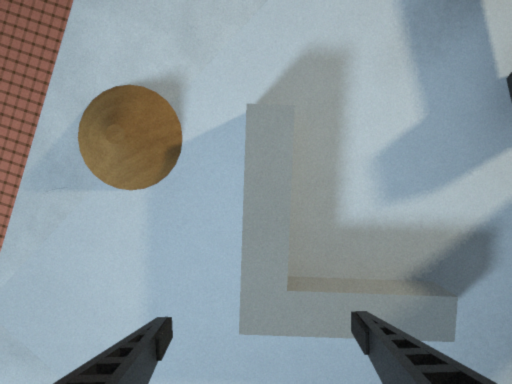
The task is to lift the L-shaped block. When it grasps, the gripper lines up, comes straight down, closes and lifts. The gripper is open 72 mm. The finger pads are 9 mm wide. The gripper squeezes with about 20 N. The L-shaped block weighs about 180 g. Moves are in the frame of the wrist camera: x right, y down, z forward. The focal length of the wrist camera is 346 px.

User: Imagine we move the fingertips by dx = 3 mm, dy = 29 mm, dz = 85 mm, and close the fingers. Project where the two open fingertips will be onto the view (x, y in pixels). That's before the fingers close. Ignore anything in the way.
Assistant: [208, 320] and [319, 317]

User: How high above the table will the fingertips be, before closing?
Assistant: 18 mm

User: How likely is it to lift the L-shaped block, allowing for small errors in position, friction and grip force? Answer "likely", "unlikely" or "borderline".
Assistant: unlikely
